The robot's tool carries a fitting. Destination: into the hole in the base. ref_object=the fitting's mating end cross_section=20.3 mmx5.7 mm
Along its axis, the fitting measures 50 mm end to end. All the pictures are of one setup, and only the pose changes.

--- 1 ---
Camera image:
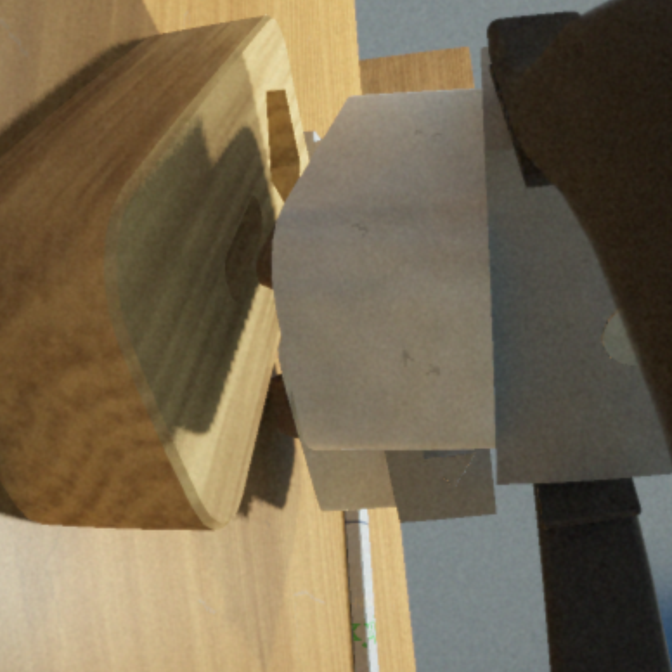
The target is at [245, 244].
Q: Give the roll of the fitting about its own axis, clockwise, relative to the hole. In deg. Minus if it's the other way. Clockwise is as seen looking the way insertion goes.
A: +4

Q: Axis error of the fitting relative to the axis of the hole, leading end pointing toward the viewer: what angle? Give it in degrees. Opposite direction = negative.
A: -2
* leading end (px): [272, 248]
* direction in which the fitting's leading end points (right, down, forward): [-0.99, 0.05, 0.10]

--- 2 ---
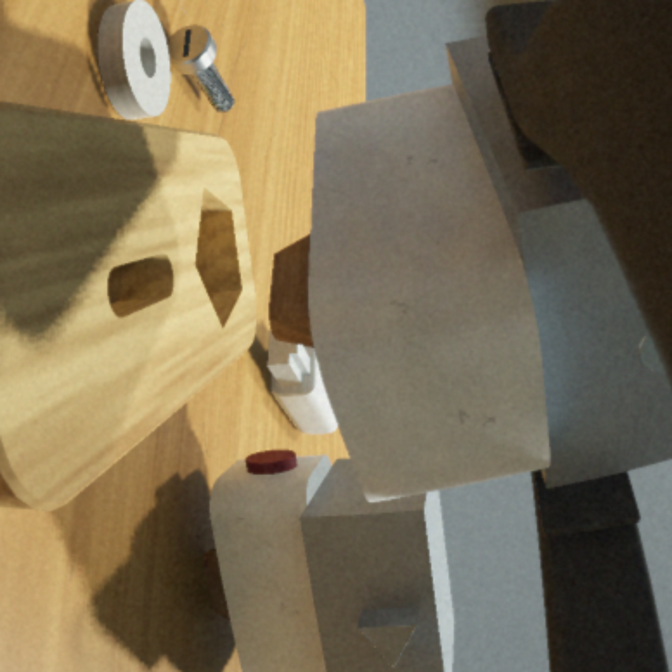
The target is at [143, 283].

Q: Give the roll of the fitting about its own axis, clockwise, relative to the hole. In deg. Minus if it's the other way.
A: -29

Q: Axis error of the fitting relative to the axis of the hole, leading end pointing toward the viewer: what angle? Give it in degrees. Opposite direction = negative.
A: +3
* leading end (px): [275, 294]
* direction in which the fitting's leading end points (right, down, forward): [-0.98, 0.20, 0.00]

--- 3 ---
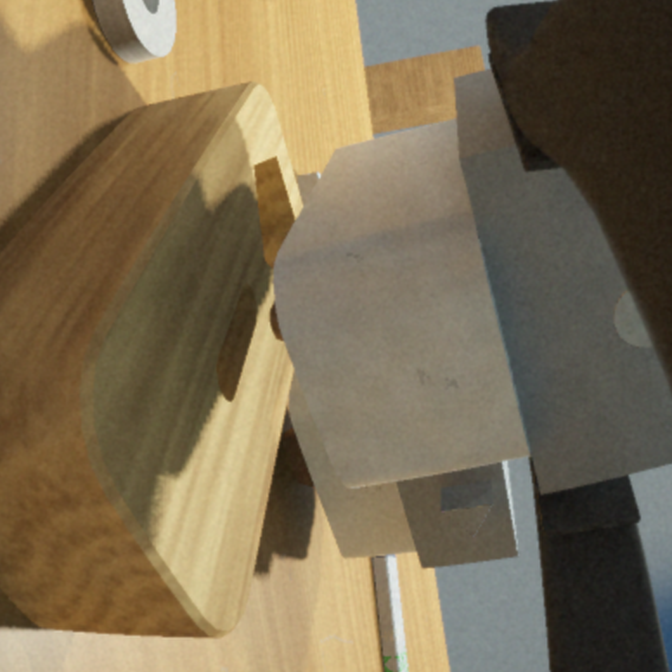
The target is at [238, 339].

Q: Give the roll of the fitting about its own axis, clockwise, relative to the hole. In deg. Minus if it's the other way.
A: +8

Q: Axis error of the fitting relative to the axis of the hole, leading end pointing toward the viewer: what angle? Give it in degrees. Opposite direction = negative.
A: -2
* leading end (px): [284, 304]
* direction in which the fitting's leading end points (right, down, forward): [-0.97, 0.23, 0.11]

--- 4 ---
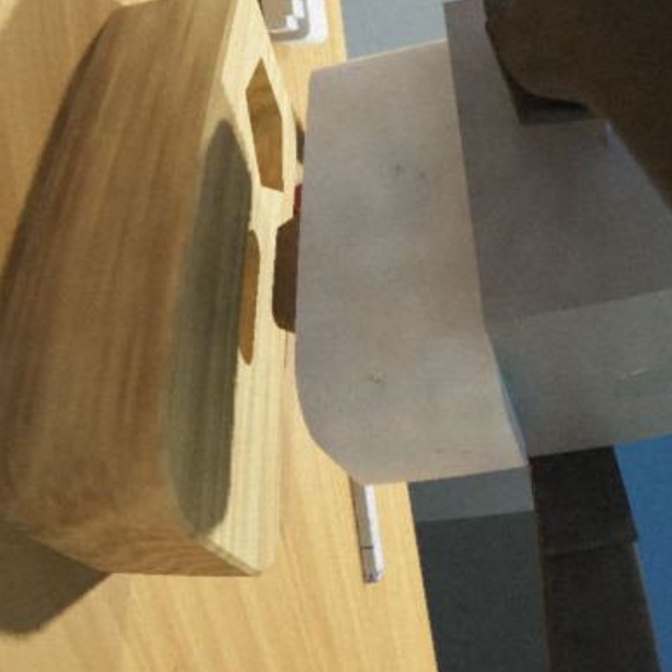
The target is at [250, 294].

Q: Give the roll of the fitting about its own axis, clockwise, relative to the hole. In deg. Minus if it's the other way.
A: -1

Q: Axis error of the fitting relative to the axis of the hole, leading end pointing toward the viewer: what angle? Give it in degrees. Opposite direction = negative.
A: -6
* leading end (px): [279, 275]
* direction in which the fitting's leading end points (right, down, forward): [-0.97, 0.19, 0.15]

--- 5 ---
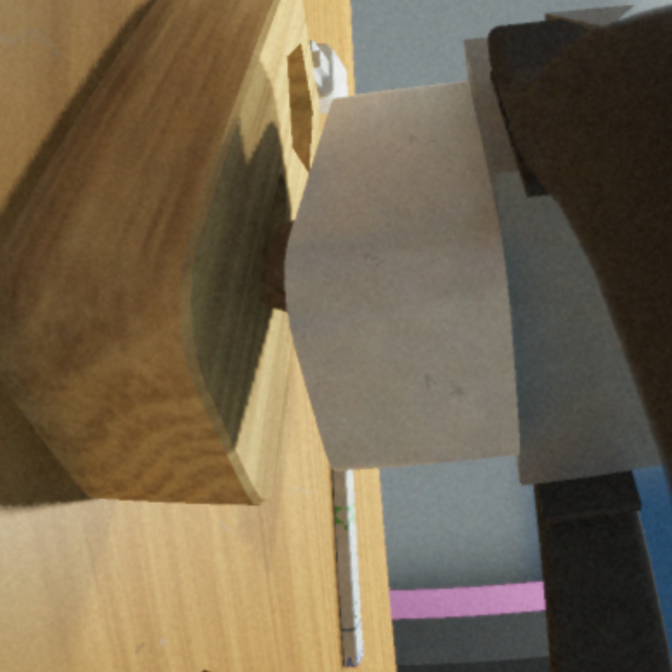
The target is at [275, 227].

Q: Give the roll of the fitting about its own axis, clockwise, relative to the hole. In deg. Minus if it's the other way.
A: +12

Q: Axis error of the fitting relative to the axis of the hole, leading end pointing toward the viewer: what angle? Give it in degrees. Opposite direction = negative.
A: -1
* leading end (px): [271, 264]
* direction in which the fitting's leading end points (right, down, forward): [-0.99, 0.12, 0.06]

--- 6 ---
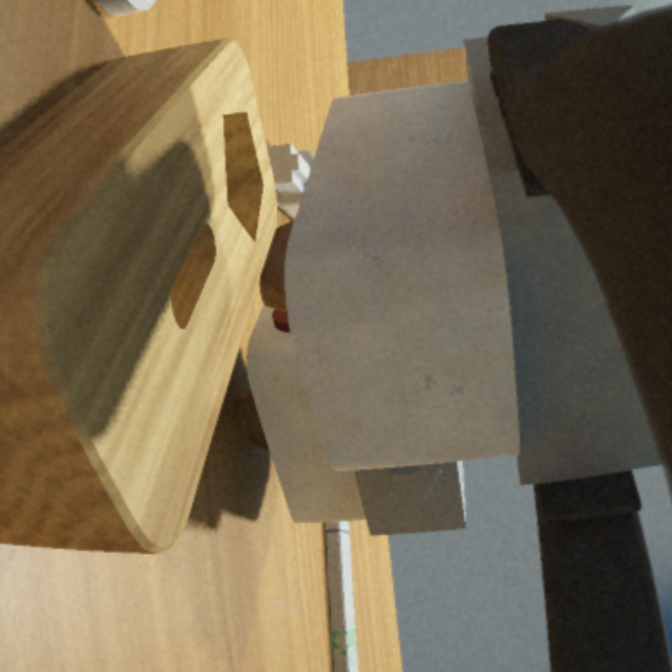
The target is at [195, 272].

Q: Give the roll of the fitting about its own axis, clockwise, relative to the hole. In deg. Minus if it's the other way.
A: 0

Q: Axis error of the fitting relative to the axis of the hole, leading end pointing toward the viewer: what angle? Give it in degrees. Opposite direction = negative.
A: 0
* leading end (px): [271, 264]
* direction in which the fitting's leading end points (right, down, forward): [-0.99, 0.12, 0.06]

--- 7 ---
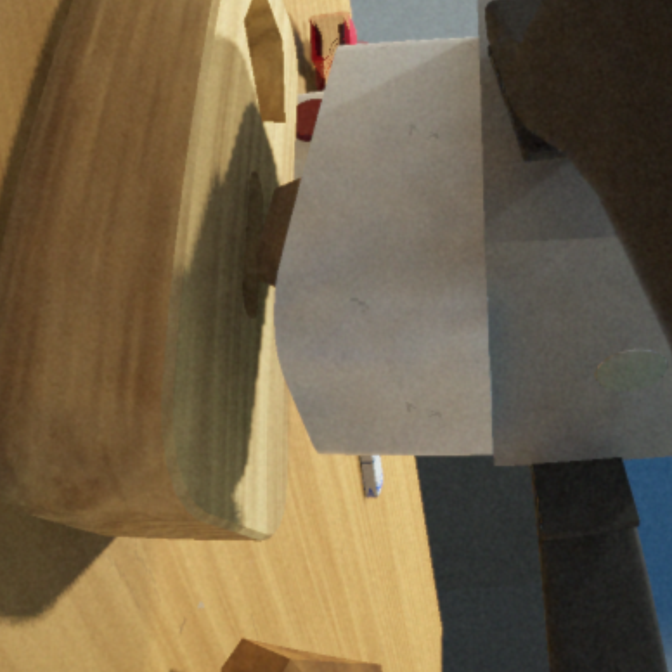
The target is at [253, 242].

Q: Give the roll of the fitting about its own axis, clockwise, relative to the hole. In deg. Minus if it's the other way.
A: +17

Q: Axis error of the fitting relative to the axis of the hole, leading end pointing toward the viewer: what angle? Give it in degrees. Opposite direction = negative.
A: -2
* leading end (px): [269, 232]
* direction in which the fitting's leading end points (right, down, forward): [-0.99, 0.04, 0.11]

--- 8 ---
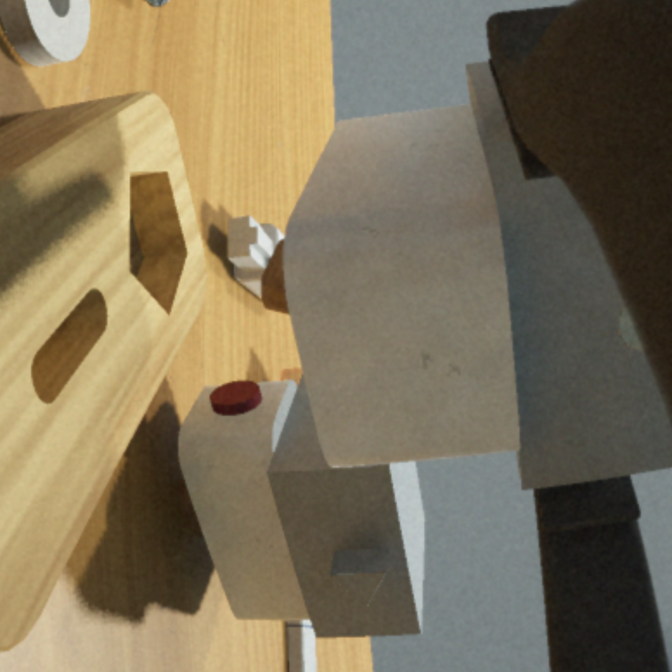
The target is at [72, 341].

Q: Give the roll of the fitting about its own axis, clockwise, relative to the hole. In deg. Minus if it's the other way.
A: +1

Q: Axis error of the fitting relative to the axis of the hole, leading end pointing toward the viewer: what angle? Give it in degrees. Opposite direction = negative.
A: 0
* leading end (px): [274, 272]
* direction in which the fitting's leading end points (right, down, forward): [-0.99, 0.12, 0.06]
